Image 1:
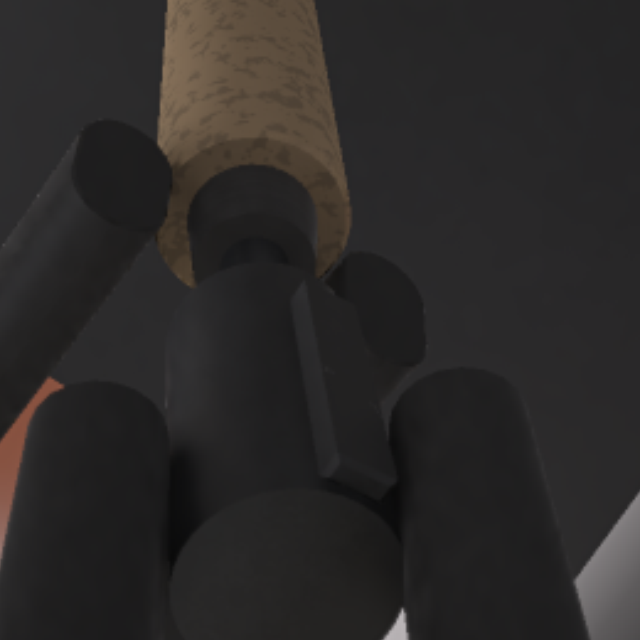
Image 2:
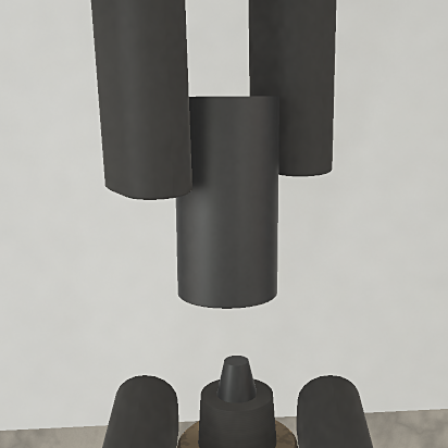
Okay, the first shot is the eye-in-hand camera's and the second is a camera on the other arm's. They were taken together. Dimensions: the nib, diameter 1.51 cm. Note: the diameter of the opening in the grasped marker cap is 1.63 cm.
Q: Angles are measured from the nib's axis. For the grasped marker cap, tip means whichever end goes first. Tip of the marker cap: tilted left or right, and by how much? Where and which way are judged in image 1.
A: Left by 2°
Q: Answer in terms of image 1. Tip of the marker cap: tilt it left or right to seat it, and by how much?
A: Right by 2°
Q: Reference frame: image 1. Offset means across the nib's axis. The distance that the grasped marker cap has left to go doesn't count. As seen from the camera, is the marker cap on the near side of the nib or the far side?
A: near
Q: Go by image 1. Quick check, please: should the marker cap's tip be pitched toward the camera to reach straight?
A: Yes
